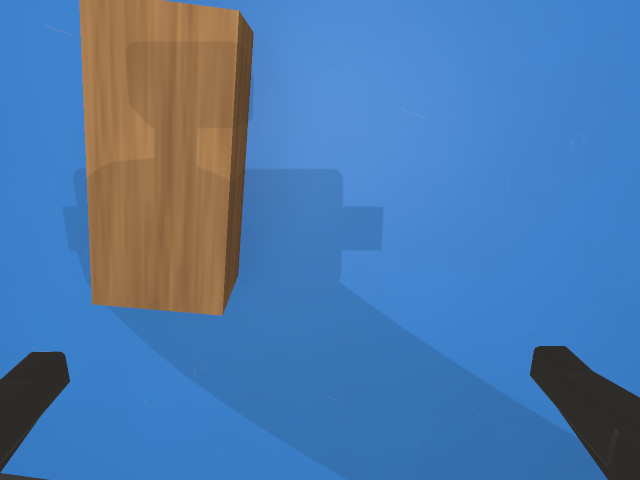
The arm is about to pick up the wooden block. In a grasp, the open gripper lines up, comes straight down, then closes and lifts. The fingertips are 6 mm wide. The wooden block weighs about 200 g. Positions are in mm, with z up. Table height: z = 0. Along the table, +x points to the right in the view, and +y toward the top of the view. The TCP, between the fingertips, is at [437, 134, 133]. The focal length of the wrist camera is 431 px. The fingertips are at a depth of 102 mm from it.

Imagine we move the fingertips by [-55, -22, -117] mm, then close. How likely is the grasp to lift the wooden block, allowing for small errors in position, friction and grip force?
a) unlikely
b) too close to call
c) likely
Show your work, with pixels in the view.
Open fingertips: [86, 274] and [304, 273]
Their height above the table: 16 mm
Way in: clear.
The fingers overlap it by 32 mm from their tips.
Width at the pads: 55 mm
Once gripped, the pads press on it head-on.
Weight: about 200 g
Center of mass: [175, 163], 58 mm horizontally from the middle of where it's gripped
The pads can hold that.
Answer: c

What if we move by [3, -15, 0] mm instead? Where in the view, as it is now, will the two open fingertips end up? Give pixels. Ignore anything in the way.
[91, 422] and [532, 414]

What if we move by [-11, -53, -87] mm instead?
[162, 359] and [398, 356]
